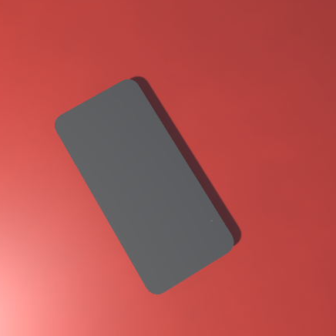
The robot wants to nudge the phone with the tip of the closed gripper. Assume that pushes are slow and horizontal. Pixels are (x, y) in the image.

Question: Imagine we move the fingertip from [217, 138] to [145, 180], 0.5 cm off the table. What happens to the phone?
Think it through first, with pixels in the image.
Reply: In the image, it goes mostly left.
The center of mass is at [141, 182].
The push's line passes through the center of mass.
Pushing left, through the center of mass, slides it with almost no turn.
Answer: It slides along with almost no turn.
